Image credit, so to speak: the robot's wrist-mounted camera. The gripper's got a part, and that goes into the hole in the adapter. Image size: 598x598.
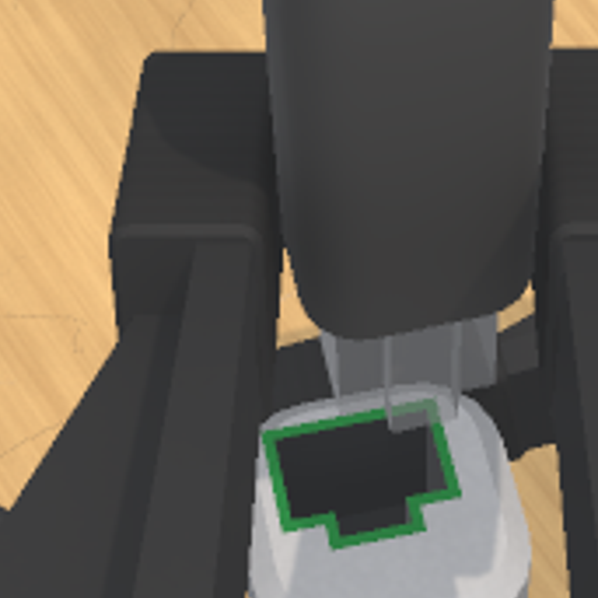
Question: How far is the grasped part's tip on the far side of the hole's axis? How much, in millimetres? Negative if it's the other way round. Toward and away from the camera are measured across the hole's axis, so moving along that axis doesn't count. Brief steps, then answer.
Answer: Tip at (407, 364), hole at (360, 464)
Gap along the axis ≈ 10.4 mm
Pushed straight in, it lands at (407, 434)
Its miss has a component of 28.6 px farther from the camera
Scale that way ≈ 11.32 px/mm
Offset = 28.6 / 11.32 = 2.5 mm
Answer: 2.5

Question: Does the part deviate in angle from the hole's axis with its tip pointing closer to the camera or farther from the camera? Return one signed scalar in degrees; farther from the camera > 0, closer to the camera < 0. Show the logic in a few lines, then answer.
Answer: If it were straight, the part would be seen about 32° from end-on
It's seen about 32° from end-on
Its rear end leans 32 - 32 = 0°
Answer: 0

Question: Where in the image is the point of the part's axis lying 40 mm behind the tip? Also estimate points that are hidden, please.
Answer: (404, 6)

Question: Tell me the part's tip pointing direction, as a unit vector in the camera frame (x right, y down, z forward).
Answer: [0.02, 0.59, 0.80]
